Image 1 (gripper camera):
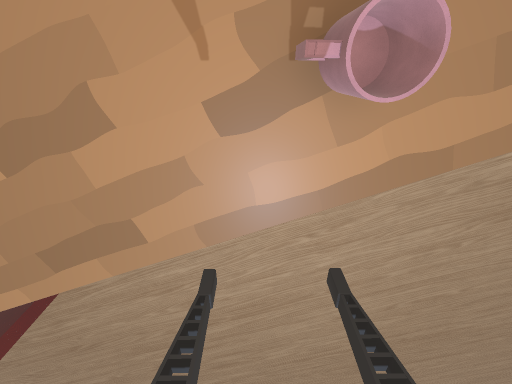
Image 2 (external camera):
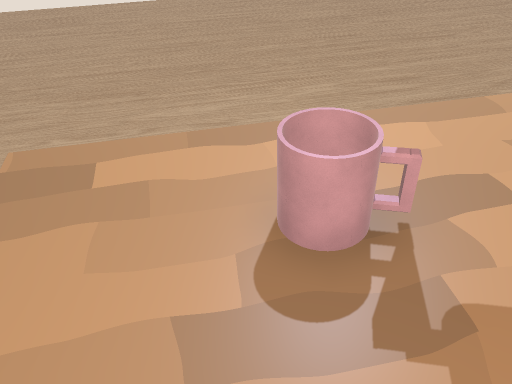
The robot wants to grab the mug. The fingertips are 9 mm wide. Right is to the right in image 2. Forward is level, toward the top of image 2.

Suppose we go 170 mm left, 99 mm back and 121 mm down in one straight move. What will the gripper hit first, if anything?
Nothing
